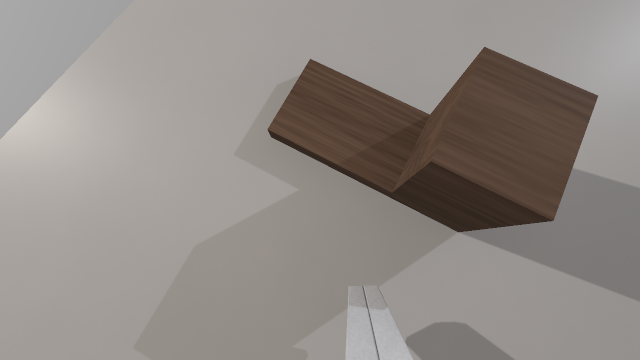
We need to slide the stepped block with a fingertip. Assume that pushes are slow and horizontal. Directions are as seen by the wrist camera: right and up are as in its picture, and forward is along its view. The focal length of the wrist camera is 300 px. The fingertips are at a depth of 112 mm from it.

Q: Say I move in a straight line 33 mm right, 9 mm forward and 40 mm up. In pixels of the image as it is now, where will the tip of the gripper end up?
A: (440, 192)

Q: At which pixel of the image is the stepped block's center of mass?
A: (435, 148)

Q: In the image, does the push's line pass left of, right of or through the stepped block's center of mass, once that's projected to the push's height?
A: Right of it

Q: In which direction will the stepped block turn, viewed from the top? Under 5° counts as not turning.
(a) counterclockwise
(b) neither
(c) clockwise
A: a
